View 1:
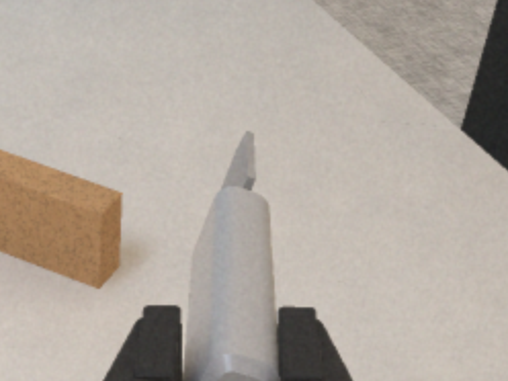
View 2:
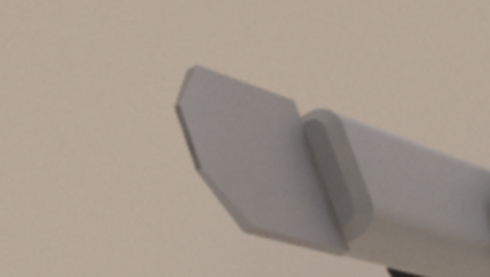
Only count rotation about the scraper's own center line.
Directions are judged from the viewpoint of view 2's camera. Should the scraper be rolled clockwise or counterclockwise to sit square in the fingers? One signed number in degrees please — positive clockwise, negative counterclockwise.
20
